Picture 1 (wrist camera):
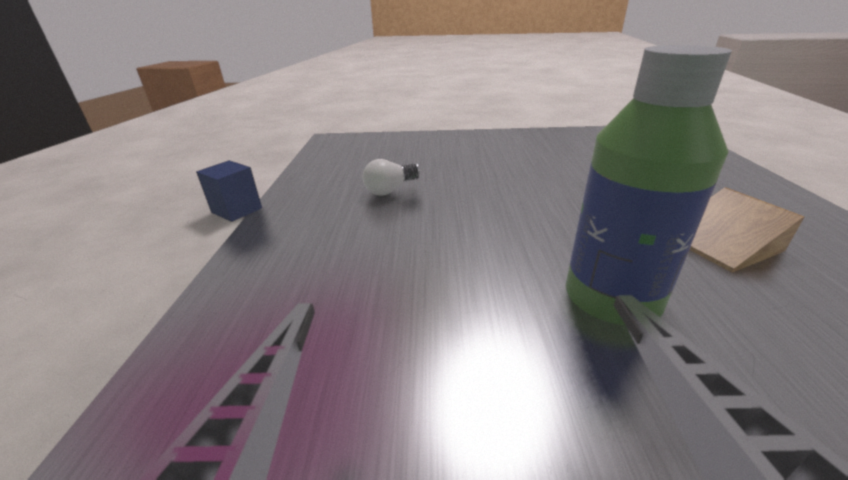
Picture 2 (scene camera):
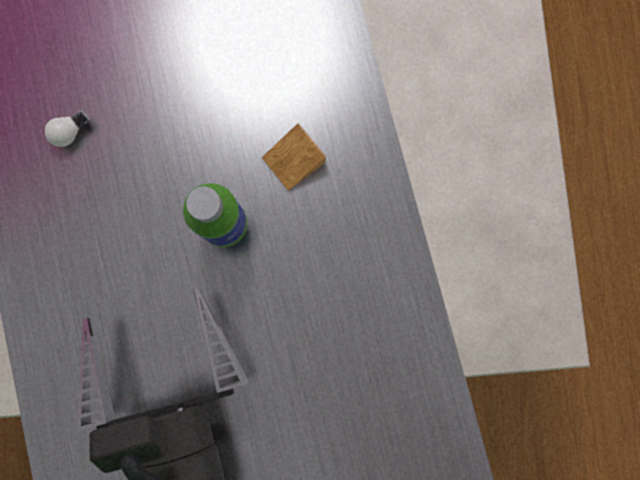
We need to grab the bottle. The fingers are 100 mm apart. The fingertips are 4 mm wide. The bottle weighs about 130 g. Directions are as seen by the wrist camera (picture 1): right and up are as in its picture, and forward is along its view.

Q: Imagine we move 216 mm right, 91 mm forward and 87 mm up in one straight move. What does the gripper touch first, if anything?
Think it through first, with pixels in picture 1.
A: Path of the gripper's tip: [463, 304] to [828, 123]
Height above the table: 50 mm to 69 mm
After 130 mm, a finger hits the bottle at [588, 194].
Answer: The bottle

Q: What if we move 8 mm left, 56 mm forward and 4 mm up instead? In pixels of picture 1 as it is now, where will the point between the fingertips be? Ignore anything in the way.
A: [434, 275]

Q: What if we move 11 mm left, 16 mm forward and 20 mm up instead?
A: [428, 243]

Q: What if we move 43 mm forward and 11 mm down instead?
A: [453, 312]

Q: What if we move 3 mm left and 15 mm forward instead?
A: [450, 297]

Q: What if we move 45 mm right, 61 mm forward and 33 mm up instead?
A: [542, 216]

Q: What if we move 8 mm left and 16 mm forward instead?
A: [438, 297]

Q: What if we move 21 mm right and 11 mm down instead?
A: [526, 337]

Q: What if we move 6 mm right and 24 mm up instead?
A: [481, 233]
